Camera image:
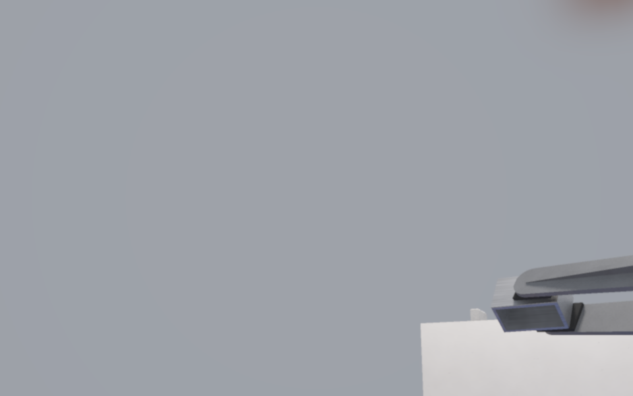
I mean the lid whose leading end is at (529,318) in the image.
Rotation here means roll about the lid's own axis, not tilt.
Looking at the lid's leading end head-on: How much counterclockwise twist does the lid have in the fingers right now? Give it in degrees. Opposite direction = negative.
-9.5
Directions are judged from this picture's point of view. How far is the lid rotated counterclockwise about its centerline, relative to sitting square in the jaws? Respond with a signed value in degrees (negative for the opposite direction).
-9.5
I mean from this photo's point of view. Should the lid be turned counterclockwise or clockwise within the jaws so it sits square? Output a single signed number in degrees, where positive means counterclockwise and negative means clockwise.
9.5
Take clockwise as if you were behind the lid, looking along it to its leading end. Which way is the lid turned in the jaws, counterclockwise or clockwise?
Counterclockwise
